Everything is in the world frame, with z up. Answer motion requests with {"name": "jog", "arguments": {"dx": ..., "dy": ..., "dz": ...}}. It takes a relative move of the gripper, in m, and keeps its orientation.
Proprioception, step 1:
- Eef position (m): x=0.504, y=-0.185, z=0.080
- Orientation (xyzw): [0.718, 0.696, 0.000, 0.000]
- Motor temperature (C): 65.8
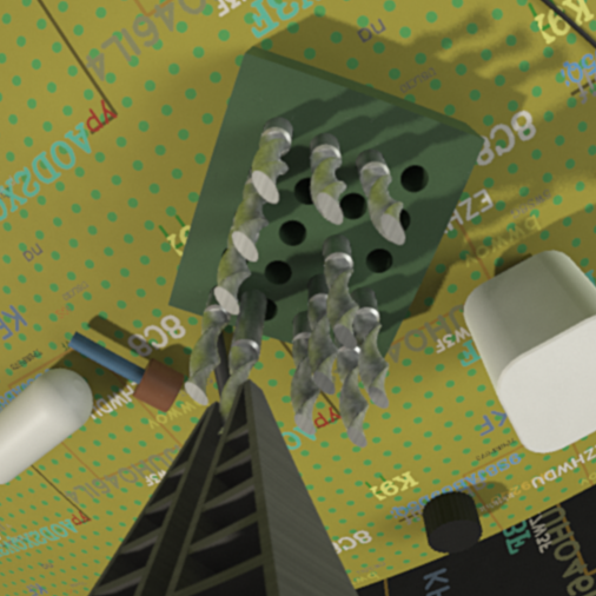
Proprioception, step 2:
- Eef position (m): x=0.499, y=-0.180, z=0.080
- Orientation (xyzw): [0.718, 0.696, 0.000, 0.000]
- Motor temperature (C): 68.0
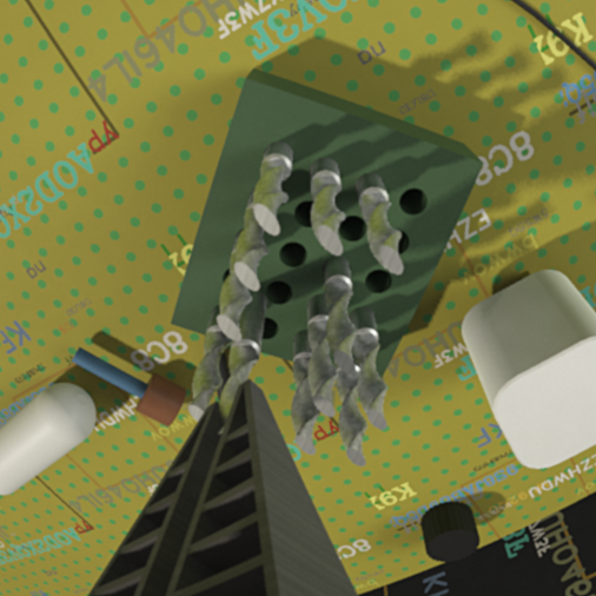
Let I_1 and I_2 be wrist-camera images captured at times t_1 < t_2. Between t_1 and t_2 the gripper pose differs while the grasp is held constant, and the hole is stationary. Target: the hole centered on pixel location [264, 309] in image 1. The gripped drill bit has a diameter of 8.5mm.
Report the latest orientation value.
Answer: [0.718, 0.696, 0.000, 0.000]
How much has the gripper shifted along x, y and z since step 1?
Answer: x=-0.005, y=0.005, z=0.000
